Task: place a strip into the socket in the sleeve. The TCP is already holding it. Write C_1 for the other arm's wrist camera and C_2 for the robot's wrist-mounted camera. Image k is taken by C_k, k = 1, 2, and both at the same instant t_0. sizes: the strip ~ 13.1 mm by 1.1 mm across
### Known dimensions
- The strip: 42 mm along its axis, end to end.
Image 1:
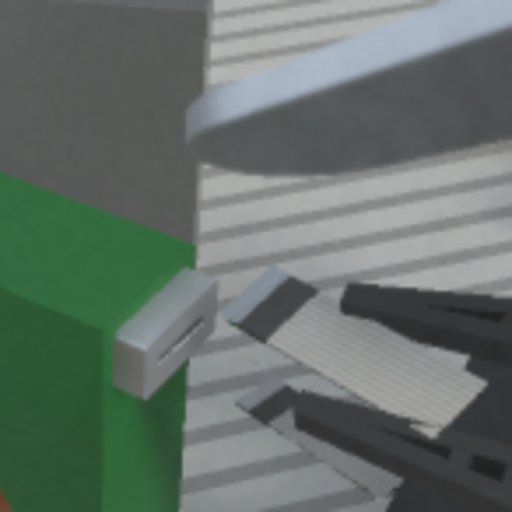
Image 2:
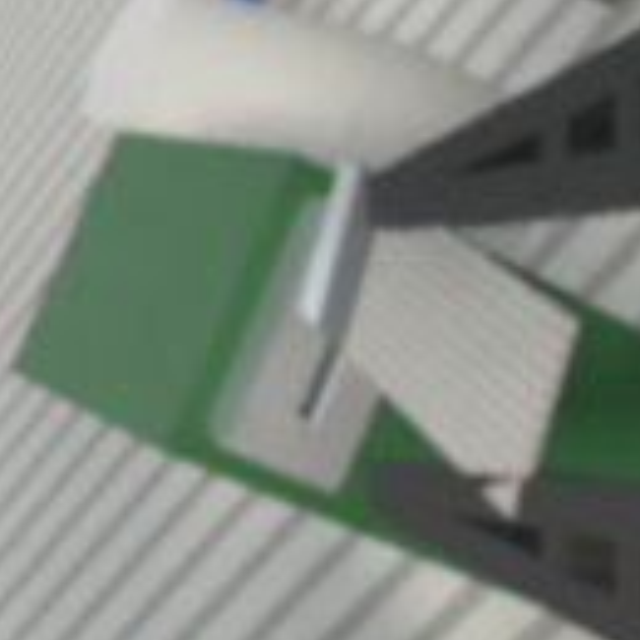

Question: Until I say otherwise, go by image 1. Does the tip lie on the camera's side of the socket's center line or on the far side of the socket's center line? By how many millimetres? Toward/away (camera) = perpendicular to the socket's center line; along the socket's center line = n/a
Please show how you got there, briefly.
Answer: Image 1: tip at [245, 291], socket at [182, 339]
Image 2: tip at [328, 234], socket at [336, 346]
Let g be the gap along the axis, d the offset away from image 1's camera, and s the offset downward in image 1
s ≈ -11.0 mm
In image 1 it looks 6.6 mm out along the axis: 0.92 g + 0.39 d + 0.01 s = 6.6
In image 2 it looks -8.3 mm across the axis (down is positive): -0.69 d + 0.73 s = -8.3
Solving: g = 7.1 mm, d = 0.4 mm
Answer: far side, 0.4 mm
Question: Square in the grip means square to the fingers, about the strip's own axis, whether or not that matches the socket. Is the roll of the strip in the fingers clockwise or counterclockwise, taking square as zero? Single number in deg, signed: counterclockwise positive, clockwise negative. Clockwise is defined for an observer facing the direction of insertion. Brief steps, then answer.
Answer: Across its tip, its midline runs from [218, 315] to [272, 266]
Square in the fingers, that would run from [219, 319] to [271, 262]
So it's rolled about 10° clockwise
Answer: -10
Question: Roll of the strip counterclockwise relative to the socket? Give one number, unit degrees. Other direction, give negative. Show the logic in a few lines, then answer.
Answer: Across its tip, its midline runs from [218, 315] to [272, 266]
Matched to the socket, that would run from [218, 308] to [272, 274]
So it's rolled about 14° counterclockwise
Answer: 14
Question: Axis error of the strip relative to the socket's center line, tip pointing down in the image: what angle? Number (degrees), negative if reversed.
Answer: -7
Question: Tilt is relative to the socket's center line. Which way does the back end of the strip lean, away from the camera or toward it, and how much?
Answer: Toward the camera, 9 degrees.
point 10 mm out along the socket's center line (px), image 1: [234, 360]
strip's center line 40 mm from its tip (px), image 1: [448, 404]
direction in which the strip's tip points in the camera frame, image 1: [-0.69, -0.51, 0.51]
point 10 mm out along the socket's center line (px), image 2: [388, 363]
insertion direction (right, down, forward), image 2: [-0.46, -0.13, 0.88]
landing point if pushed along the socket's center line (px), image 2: [293, 227]
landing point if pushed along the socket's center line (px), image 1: [208, 276]
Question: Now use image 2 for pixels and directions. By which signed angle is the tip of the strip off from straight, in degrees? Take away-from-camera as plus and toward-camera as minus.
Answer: +2°
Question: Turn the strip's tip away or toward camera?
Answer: toward
